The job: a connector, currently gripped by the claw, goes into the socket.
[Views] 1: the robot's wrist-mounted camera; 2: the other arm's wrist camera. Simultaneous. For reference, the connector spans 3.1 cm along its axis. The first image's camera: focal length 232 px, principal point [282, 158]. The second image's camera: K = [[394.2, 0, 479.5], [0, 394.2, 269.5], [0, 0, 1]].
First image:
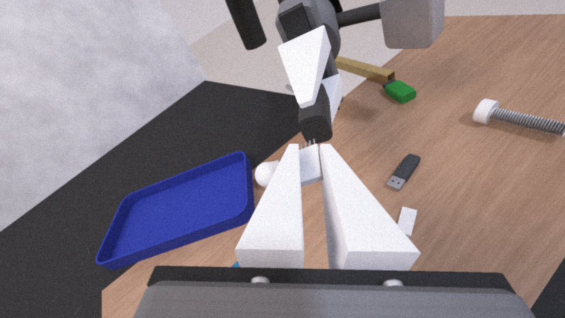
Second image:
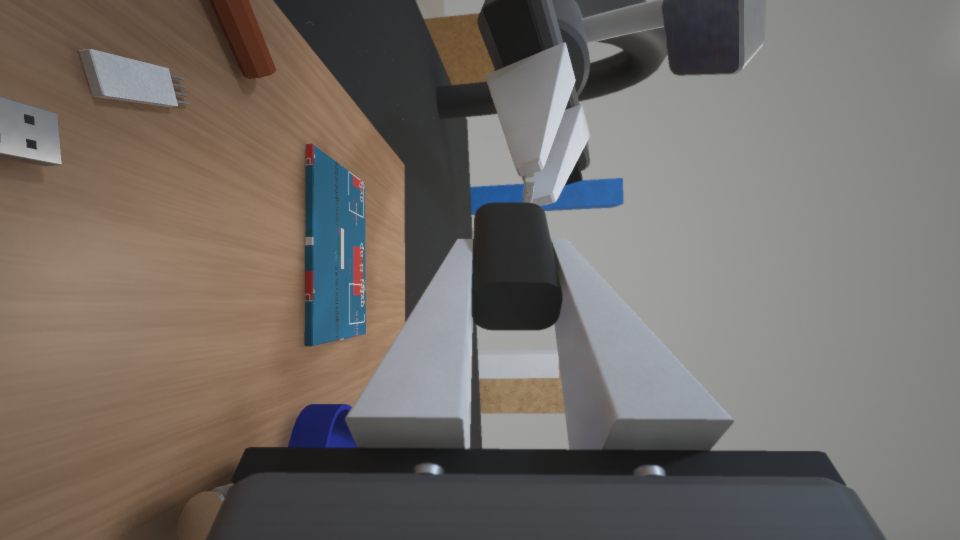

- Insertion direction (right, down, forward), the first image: [0.08, -0.75, 0.65]
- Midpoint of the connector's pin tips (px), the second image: [527, 206]
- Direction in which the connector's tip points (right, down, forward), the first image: [0.03, -0.65, 0.76]

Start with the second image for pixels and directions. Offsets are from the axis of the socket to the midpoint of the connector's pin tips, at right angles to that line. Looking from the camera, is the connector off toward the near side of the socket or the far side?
Far side

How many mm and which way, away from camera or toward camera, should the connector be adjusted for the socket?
1 mm toward the camera.
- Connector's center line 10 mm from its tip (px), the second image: [528, 189]

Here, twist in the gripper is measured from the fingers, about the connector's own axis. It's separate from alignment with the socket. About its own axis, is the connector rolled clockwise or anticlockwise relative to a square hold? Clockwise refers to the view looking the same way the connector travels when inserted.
Anticlockwise
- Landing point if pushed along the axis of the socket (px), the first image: [308, 123]
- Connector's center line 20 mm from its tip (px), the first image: [309, 165]
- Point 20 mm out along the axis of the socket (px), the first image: [310, 146]
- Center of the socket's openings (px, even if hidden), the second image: [531, 229]

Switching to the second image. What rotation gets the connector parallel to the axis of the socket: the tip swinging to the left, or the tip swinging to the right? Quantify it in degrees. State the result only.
8 degrees right

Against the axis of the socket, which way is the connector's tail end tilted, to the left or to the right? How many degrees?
8 degrees right
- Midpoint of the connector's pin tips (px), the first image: [307, 141]
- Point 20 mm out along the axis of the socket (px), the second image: [526, 197]
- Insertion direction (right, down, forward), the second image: [-0.01, 0.66, -0.75]
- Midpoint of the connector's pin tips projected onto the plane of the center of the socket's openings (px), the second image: [531, 232]

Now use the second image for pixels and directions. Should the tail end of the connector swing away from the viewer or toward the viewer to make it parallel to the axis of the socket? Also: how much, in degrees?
5 degrees away

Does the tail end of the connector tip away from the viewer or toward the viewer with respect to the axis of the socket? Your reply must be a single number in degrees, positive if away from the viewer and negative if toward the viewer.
-5
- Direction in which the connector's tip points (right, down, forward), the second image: [-0.12, 0.73, -0.67]
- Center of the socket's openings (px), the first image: [310, 122]
